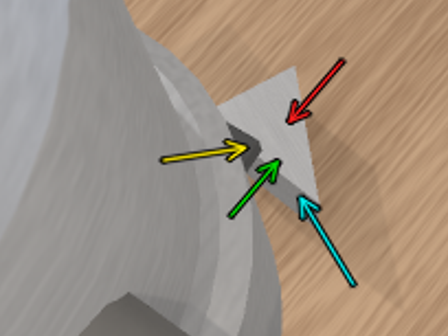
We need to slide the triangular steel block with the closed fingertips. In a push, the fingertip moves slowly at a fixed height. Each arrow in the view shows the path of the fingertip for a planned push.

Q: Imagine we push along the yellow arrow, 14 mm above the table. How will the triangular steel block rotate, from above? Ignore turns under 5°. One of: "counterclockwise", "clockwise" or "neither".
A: clockwise
